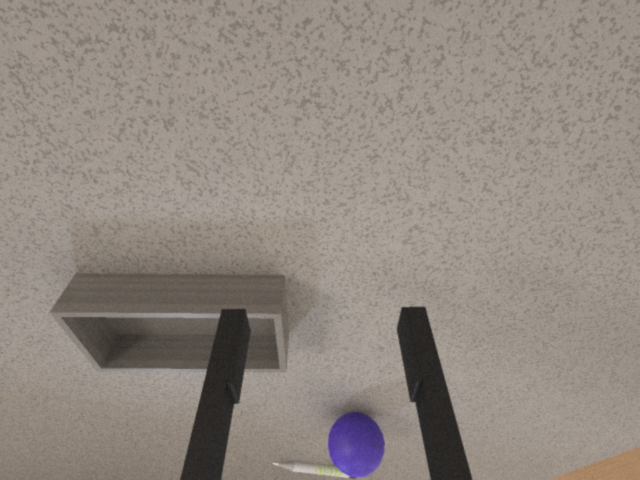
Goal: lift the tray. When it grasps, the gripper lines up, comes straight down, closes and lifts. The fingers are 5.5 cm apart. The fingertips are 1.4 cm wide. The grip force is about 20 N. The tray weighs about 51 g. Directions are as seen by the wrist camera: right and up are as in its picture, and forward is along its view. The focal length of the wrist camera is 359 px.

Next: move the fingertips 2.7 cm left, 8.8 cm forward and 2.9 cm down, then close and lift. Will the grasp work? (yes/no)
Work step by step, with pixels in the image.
Open fingertips: [232, 335] and [322, 334]
Their height above the table: 1.7 cm
Way in: clear.
The fingers overlap it by 1.1 cm from their tips.
Width at the pads: 0.3 cm
Once gripped, the pads press on it head-on.
Weight: about 51 g
Center of mass: [188, 319], 5.8 cm horizontally from the middle of where it's gripped
The pads can hold that.
Answer: yes
